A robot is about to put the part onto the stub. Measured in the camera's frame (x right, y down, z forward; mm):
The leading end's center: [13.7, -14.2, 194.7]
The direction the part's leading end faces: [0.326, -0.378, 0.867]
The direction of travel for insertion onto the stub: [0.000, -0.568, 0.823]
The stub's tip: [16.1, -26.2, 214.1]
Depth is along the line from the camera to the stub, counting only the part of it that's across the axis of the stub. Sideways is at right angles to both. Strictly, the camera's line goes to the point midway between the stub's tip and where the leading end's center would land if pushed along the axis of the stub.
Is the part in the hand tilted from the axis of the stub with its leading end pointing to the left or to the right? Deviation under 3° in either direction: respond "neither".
Right
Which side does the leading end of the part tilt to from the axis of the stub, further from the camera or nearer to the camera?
Further
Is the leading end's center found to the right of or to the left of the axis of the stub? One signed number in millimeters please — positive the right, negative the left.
-2
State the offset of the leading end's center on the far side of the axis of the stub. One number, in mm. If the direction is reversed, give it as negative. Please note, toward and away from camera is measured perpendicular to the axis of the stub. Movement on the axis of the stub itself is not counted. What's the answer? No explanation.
-1
